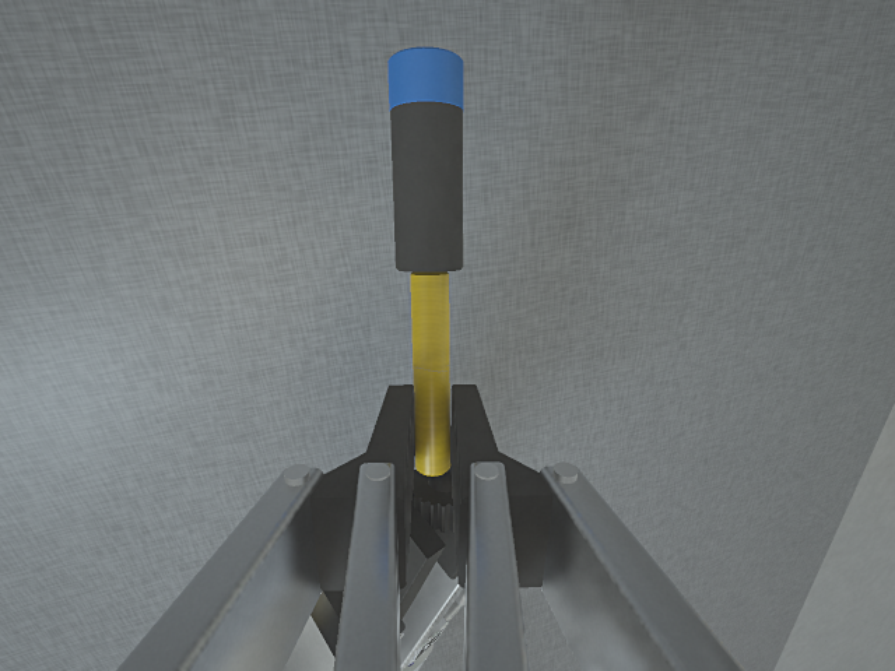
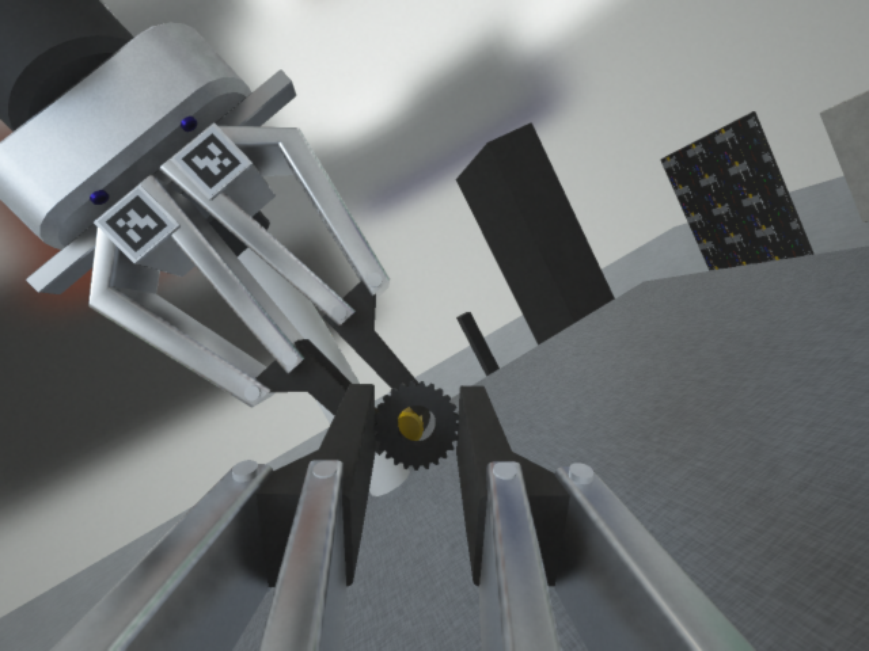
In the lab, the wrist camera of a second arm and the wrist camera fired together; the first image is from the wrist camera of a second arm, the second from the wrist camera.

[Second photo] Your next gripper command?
Shift the held cog 3.1 mm to the left and 2.6 mm toward the bottom of the picture. Then slide it straight on.
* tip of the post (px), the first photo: [433, 469]
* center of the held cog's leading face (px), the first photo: [446, 481]
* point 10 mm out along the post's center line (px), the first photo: [433, 499]
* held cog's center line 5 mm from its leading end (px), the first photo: [446, 496]
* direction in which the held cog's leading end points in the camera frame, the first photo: [0.01, -0.97, -0.24]
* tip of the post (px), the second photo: [406, 429]
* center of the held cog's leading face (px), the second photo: [416, 422]
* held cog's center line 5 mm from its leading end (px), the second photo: [416, 424]
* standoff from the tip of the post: 4.4 mm
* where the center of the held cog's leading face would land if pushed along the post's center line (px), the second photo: [416, 420]
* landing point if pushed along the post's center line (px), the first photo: [446, 468]
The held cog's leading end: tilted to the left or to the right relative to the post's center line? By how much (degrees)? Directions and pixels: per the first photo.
1.3 degrees right
